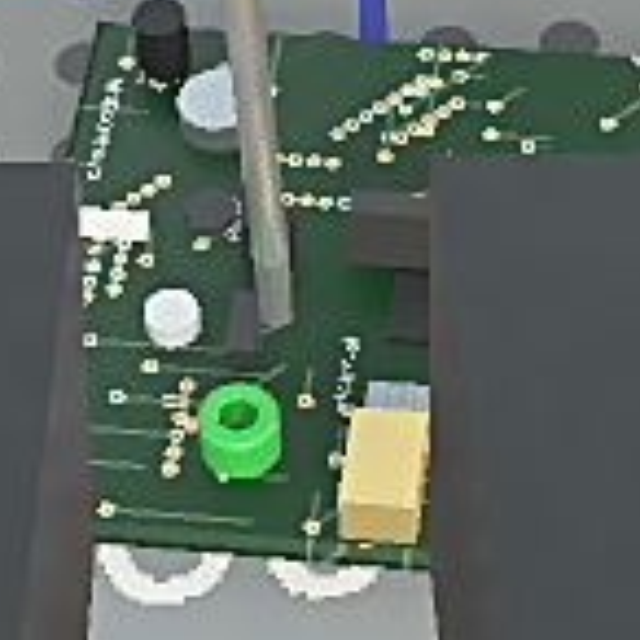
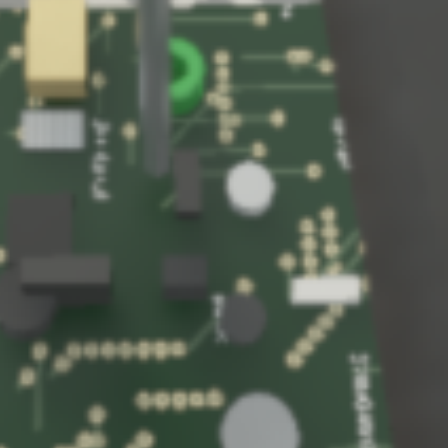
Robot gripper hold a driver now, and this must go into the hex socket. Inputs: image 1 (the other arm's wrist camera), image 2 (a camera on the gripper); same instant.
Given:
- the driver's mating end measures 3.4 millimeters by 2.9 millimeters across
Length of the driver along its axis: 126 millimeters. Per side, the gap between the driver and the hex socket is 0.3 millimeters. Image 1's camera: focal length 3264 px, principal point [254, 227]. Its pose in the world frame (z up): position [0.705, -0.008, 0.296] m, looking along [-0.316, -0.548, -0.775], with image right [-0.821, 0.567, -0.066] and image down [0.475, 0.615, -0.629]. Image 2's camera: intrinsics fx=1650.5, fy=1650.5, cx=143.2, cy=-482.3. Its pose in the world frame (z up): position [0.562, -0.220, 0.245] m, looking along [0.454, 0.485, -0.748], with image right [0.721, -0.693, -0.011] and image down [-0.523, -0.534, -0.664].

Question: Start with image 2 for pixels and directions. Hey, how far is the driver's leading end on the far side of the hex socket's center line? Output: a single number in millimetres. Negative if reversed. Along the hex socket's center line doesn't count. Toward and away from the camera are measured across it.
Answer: -11
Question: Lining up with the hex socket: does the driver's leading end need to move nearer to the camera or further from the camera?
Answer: further
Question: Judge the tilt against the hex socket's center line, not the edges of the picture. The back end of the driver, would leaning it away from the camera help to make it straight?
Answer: No
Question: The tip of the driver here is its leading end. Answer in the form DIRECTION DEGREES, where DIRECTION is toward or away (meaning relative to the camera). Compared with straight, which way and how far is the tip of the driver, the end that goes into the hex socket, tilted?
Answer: toward 3
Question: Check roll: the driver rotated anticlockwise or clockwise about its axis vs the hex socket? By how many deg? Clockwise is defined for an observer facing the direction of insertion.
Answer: Hard to tell from this view: probably between 24 degrees clockwise and 10 degrees anticlockwise. A closer look or another angle would help.
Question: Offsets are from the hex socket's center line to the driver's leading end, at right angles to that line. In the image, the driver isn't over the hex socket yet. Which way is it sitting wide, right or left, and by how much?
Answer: Left, 2 mm
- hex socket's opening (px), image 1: [237, 413]
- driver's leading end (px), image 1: [277, 315]
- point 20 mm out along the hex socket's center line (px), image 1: [221, 279]
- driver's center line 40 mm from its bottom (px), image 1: [247, 42]
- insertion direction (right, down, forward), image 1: [0.07, 0.63, 0.77]
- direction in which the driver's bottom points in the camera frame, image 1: [0.07, 0.59, 0.80]
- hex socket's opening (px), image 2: [172, 67]
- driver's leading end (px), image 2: [157, 164]
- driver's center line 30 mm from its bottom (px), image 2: [154, 41]
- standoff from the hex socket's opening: 0 mm
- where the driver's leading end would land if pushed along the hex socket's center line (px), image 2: [157, 164]
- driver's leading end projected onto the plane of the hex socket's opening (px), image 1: [277, 316]
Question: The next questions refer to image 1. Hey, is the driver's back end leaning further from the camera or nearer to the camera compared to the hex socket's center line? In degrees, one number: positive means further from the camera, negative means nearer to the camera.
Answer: -3
